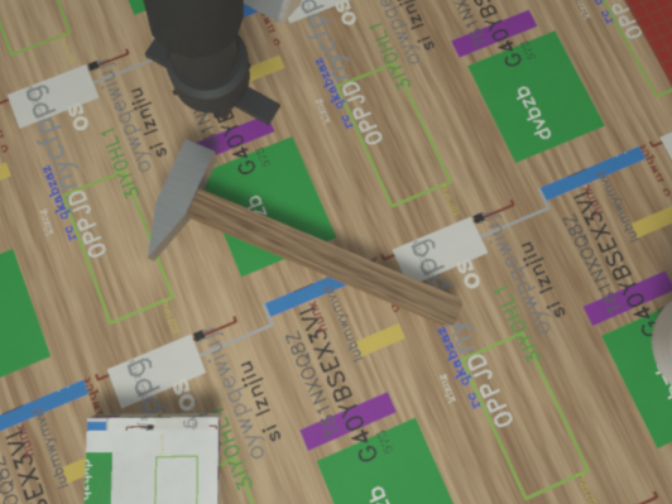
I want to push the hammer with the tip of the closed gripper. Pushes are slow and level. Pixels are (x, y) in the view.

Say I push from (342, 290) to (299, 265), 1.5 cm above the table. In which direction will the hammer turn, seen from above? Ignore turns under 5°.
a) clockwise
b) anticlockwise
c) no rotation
c
